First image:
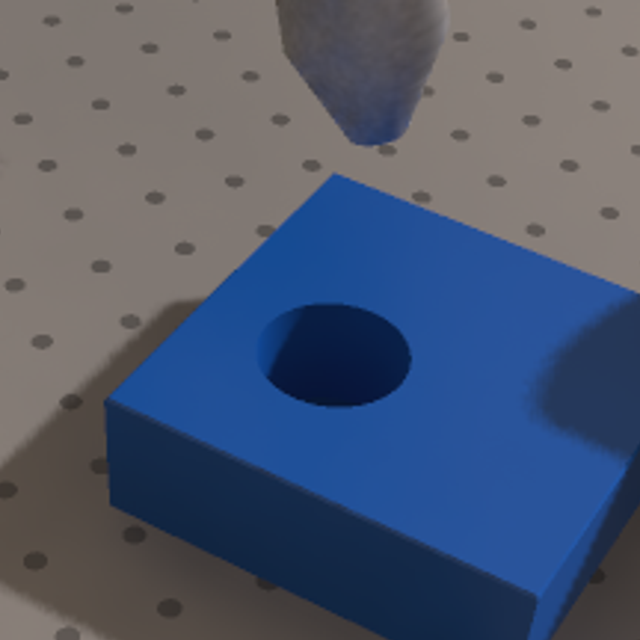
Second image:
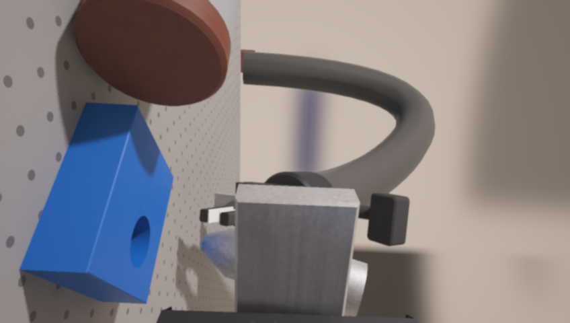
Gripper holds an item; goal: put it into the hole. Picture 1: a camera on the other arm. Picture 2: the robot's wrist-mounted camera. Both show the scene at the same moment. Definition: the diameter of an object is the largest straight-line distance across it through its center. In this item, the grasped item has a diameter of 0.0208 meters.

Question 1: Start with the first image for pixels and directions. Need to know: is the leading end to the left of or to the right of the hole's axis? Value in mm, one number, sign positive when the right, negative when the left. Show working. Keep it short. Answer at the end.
Leading end at (377, 133), hole at (333, 353)
Gap along the axis ≈ 29.2 mm
Pushed straight in, it lands at (357, 313)
Its miss has a component of 20.1 px to the right
Scale that way ≈ 7.07 px/mm
Offset = 20.1 / 7.07 = 2.8 mm
So: 2.8
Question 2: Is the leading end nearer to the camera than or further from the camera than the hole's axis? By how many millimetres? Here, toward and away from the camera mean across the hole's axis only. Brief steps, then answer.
The first image: leading end at (377, 133), hole at (333, 353)
The second image: leading end at (205, 241), hole at (140, 241)
Let g be the gap along the axis, d the offset away from the first image's camera, and s the offset to the right in the first image
s ≈ 2.8 mm
In the first image it looks 28.1 mm out along the axis: 0.76 g + 0.65 d - 0.01 s = 28.1
In the second image it looks 24.2 mm out along the axis: 0.94 g - 0.34 d - 0.06 s = 24.2
Solving: g = 29.2 mm, d = 9.1 mm
So: further, 9.1 mm
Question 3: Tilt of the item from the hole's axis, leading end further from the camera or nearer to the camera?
nearer
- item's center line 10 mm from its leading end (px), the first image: (367, 55)
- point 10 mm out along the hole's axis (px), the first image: (339, 296)
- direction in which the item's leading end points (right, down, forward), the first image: [0.15, 0.74, 0.66]
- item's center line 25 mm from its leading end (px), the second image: (263, 260)
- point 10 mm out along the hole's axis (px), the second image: (164, 242)
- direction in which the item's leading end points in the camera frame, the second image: [-0.95, -0.25, 0.18]
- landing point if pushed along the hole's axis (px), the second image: (132, 237)
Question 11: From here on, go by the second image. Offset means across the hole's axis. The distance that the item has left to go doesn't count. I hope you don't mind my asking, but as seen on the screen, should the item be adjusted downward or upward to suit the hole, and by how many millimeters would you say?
Downward, 1.3 mm
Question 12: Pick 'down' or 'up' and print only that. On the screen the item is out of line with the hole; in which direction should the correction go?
down
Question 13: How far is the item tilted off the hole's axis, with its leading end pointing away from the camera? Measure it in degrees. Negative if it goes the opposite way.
8
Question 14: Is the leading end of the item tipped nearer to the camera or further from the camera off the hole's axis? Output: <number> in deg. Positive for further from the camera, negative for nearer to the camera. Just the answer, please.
8
